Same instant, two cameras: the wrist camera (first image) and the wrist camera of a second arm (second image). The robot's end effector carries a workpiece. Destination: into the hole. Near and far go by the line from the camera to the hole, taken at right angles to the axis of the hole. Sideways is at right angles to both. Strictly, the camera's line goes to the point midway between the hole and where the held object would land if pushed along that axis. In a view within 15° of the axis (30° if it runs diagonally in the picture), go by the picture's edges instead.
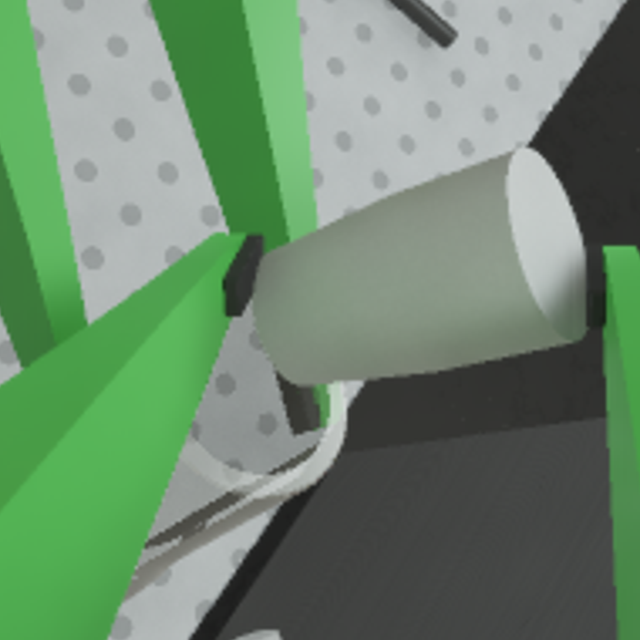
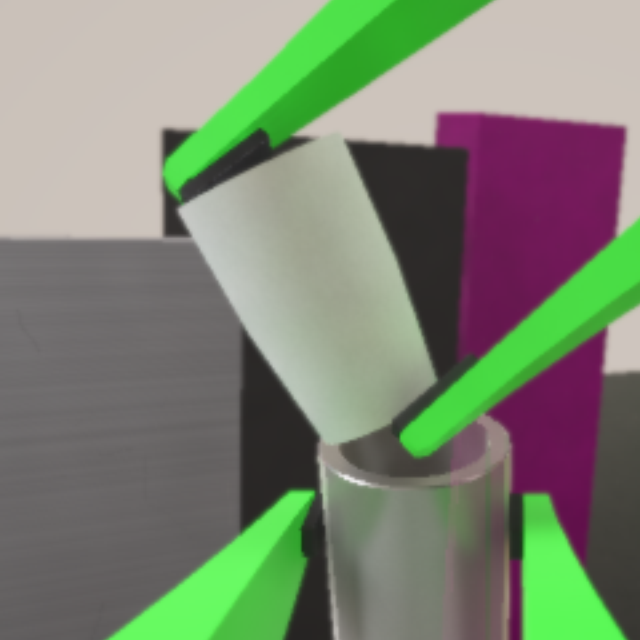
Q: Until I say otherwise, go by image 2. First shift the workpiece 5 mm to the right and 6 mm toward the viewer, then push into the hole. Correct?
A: No. That move goes the wrong way. Swing the workpiece's back end 24 degrees to the right and 14 degrees toward the viewer, pivoting on its leading end. Shift the workpiece 5 mm to the right and 6 mm away from the viewer. Then slide it straight in.
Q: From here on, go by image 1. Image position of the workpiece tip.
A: x=291, y=318
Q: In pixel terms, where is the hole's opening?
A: x=254, y=389
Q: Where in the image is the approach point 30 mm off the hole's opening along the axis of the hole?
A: x=368, y=310
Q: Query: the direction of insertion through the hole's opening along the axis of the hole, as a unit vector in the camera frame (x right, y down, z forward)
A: [-0.58, 0.42, 0.70]
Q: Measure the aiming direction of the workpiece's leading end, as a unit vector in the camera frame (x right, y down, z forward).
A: [-0.89, 0.27, 0.37]
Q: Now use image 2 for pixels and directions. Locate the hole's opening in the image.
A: x=414, y=441
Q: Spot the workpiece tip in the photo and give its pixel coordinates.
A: x=382, y=414
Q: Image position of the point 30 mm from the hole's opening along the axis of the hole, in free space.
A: x=408, y=263
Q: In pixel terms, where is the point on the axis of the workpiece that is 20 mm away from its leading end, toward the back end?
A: x=322, y=296
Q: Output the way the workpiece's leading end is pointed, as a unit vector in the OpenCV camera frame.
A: [0.42, 0.87, 0.26]
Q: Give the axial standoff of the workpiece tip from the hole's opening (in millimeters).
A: 8
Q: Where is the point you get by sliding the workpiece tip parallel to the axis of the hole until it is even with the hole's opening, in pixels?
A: x=384, y=460
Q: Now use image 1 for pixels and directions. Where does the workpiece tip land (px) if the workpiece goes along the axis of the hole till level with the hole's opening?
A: x=262, y=339
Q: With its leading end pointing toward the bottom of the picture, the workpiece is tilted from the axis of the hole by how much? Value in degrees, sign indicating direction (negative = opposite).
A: -18
